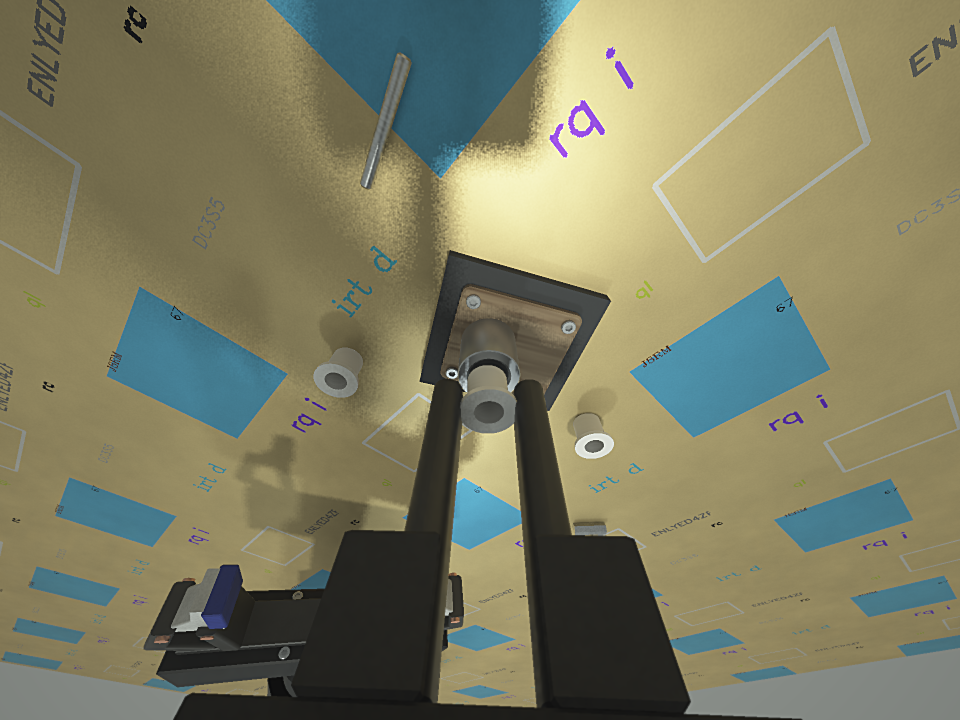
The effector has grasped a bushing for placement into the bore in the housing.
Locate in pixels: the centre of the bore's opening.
(488, 377)

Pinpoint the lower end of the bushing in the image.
(487, 381)

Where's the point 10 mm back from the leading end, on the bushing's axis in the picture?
(488, 398)

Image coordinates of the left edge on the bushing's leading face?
(467, 382)

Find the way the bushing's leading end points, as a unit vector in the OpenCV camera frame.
[-0.01, -0.56, 0.83]

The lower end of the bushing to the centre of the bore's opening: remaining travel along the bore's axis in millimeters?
2.1 mm

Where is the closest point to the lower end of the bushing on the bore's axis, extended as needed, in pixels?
(488, 380)

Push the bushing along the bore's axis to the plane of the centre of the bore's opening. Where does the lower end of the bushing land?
(487, 377)
